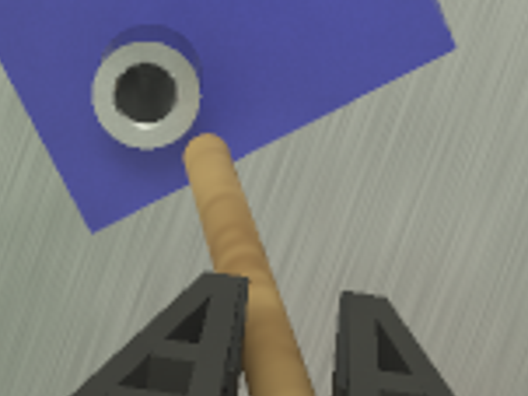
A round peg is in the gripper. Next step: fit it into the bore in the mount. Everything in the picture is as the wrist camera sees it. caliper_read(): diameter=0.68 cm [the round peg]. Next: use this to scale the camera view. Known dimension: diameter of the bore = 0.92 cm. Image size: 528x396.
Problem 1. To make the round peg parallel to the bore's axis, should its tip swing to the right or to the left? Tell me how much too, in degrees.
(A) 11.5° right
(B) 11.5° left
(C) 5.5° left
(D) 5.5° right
A

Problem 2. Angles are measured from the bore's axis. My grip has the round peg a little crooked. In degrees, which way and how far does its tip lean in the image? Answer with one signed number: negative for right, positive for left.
11.5°

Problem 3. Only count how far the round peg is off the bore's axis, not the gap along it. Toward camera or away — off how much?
6.9 mm away from the camera.

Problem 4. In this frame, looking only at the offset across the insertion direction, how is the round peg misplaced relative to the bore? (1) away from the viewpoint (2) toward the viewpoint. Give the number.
1

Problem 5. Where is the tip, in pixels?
(206, 156)

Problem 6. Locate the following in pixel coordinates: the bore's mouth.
(146, 94)

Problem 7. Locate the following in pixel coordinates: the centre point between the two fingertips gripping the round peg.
(290, 332)

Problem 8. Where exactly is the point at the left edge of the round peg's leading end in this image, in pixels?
(183, 154)

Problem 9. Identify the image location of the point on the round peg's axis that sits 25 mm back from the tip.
(236, 249)

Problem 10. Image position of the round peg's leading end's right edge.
(228, 157)

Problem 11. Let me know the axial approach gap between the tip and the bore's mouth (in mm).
1.7

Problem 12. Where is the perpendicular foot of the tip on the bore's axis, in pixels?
(145, 99)

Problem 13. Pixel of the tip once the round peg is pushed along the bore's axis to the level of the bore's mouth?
(207, 150)
